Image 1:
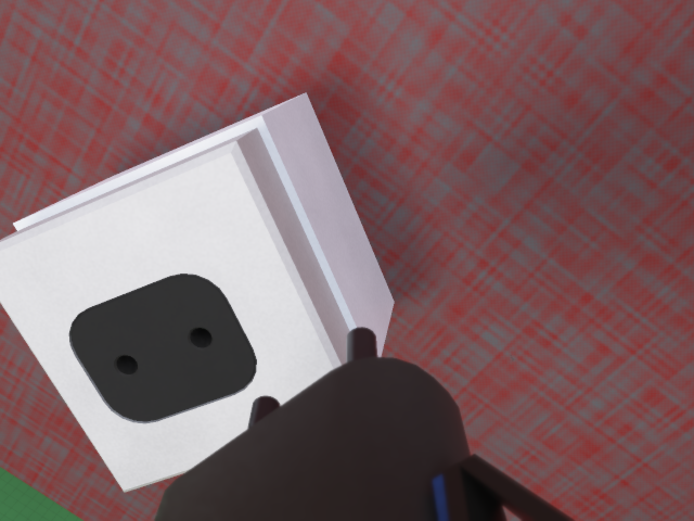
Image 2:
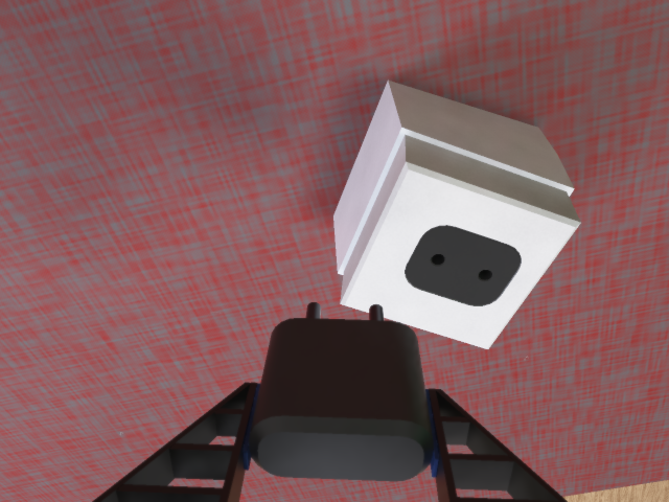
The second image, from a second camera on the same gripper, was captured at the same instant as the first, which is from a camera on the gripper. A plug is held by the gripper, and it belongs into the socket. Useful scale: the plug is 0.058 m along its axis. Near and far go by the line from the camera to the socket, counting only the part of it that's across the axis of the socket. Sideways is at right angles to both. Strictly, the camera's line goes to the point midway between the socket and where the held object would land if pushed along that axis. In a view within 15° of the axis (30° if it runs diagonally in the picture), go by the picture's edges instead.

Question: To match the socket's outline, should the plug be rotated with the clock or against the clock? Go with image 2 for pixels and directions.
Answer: with
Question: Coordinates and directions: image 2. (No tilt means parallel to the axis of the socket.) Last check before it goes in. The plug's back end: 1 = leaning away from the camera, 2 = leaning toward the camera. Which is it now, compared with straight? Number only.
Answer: 2
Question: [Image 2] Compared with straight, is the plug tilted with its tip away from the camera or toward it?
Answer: It's tilted with its tip away from the camera.
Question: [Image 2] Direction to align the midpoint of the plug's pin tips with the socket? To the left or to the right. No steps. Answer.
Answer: Right
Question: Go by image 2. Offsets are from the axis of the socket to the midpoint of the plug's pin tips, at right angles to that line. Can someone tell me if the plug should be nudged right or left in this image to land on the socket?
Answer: It should be nudged right.
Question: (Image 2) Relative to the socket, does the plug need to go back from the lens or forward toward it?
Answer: Back from the lens, 15 mm.
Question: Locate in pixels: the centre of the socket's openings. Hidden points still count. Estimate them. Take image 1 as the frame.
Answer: (162, 352)
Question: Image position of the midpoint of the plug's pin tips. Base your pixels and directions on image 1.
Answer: (312, 372)
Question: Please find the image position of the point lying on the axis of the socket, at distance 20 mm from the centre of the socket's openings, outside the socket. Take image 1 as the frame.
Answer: (126, 402)
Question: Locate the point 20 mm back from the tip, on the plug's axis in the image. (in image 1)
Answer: (303, 477)
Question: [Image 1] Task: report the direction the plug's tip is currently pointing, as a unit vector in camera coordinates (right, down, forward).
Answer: [0.00, -0.47, 0.88]
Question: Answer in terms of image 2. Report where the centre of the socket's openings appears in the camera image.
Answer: (462, 267)
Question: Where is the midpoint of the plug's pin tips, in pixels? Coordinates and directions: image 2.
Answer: (345, 308)
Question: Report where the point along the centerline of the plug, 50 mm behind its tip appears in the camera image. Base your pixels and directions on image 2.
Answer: (341, 429)
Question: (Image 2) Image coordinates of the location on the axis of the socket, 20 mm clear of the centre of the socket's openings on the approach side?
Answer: (467, 303)
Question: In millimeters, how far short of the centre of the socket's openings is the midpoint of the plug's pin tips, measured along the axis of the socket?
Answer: 38 mm
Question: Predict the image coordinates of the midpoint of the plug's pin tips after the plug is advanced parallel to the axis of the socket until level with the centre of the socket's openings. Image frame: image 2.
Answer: (352, 237)
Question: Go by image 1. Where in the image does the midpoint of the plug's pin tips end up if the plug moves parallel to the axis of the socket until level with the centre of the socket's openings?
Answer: (332, 279)
